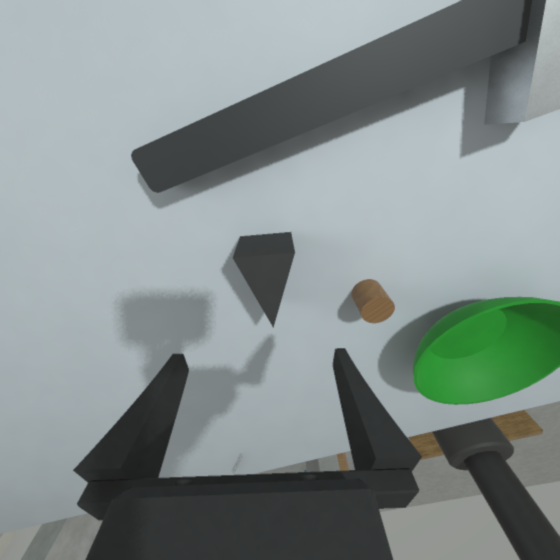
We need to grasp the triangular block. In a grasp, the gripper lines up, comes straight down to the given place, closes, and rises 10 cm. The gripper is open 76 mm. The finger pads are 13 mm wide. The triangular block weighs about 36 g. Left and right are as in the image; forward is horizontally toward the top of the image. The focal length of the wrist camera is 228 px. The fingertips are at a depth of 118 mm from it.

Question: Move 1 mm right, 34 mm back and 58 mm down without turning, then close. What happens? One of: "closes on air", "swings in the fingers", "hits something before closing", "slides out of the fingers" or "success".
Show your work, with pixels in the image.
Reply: Open fingertips: (220, 329) and (313, 326)
Their height above the table: 22 mm
Way in: clear.
Between the pads: nothing. They close 5 mm to the side of it.
Answer: closes on air
